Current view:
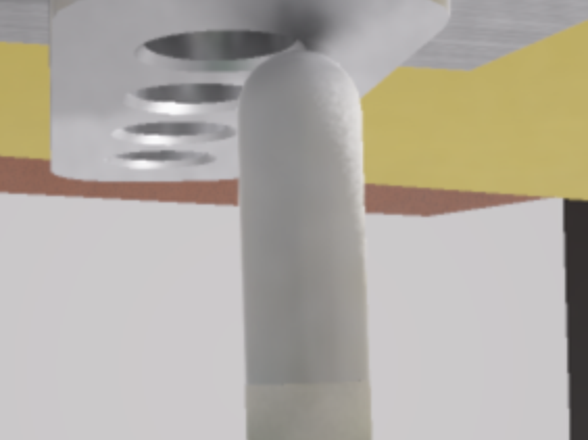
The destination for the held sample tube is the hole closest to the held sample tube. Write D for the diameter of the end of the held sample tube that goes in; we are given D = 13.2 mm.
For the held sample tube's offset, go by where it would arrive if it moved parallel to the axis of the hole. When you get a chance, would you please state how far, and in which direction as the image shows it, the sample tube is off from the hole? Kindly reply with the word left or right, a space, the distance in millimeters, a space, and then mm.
right 8.0 mm
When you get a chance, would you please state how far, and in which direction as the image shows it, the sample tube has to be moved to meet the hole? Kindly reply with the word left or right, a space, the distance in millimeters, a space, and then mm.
left 8.0 mm
